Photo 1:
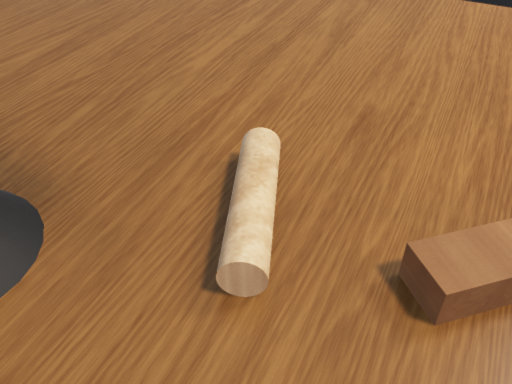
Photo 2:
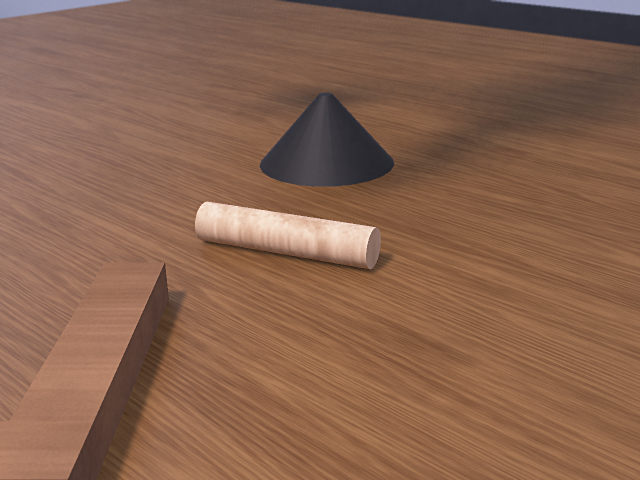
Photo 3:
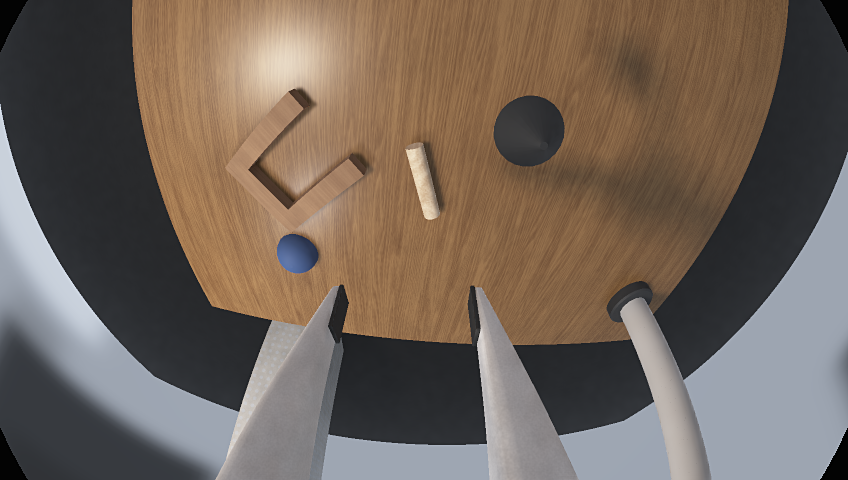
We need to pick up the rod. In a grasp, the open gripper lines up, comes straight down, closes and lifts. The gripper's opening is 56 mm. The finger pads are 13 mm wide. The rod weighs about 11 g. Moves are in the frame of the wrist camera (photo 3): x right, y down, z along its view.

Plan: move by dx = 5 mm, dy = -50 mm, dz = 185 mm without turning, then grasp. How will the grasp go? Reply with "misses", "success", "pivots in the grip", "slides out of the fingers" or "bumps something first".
slides out of the fingers
